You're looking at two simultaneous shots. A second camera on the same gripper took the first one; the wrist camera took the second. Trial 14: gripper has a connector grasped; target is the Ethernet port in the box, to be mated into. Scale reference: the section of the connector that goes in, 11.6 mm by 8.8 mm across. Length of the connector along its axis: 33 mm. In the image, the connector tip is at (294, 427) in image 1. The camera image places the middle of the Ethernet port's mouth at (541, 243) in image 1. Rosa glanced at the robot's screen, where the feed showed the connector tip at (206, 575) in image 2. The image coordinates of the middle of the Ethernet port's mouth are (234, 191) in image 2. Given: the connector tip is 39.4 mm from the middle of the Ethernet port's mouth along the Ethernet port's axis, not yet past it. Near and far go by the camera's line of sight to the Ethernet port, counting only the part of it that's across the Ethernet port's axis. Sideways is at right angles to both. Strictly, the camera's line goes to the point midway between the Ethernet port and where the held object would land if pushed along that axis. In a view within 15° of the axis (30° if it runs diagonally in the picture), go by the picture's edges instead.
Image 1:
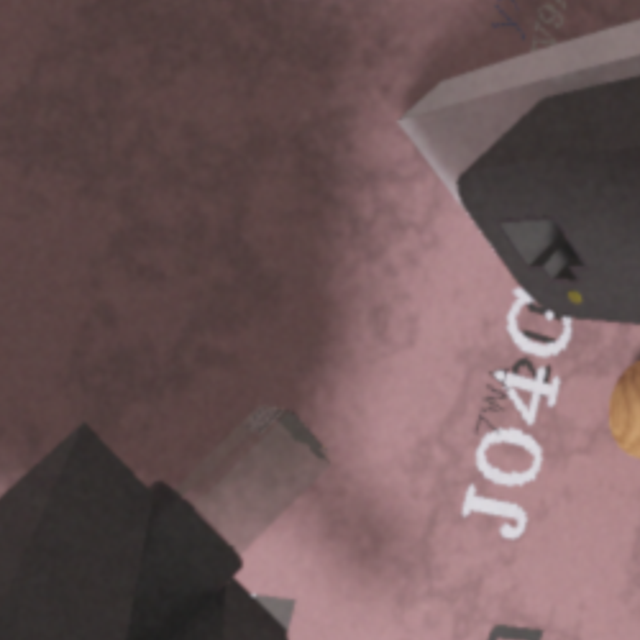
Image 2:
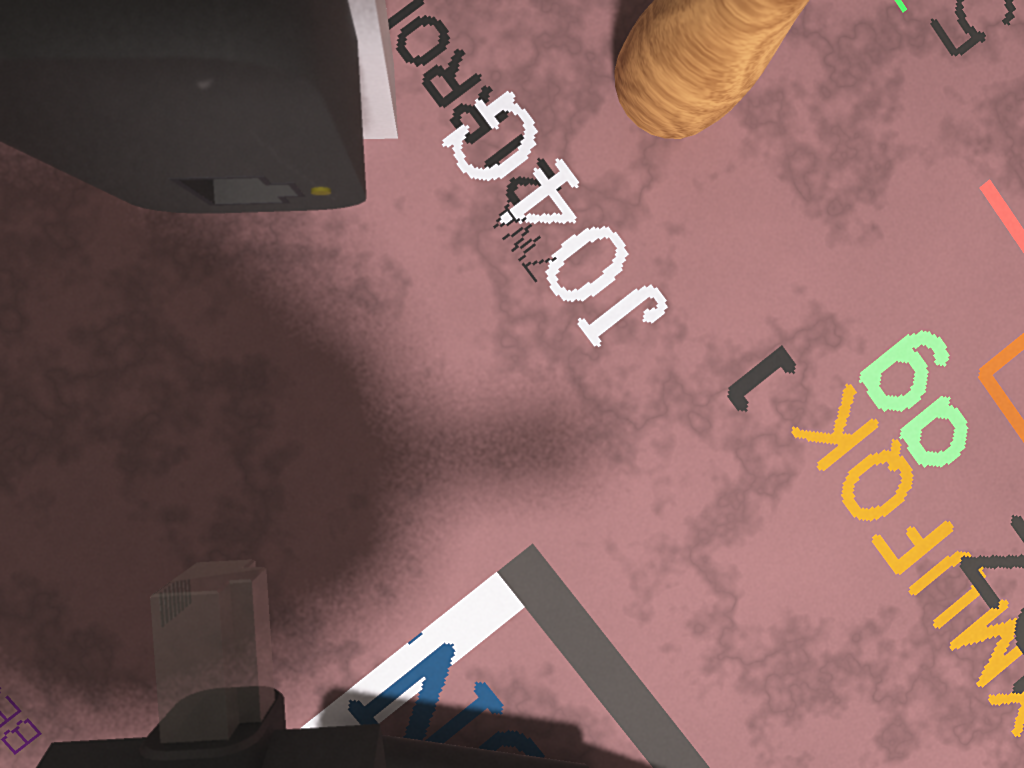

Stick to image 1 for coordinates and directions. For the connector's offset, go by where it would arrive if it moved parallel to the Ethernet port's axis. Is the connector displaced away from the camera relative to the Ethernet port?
No
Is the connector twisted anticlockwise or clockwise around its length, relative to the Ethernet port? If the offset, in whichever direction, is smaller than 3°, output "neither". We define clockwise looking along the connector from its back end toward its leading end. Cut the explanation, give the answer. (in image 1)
Anticlockwise
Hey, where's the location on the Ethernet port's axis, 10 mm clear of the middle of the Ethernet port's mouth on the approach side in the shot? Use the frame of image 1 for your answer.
(491, 294)
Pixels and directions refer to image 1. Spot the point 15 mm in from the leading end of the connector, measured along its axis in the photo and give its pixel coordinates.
(201, 519)
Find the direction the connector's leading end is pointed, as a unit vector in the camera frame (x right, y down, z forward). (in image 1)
[0.71, -0.70, 0.09]
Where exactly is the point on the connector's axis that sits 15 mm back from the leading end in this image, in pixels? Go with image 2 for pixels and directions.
(215, 715)
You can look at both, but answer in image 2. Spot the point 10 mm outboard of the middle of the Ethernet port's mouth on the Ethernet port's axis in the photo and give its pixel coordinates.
(241, 290)
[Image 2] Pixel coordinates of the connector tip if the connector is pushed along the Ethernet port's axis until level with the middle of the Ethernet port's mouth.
(180, 194)
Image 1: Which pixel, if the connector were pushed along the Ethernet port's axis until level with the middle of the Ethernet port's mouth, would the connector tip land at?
(514, 209)
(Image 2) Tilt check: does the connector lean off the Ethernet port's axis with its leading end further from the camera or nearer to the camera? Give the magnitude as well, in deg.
0°
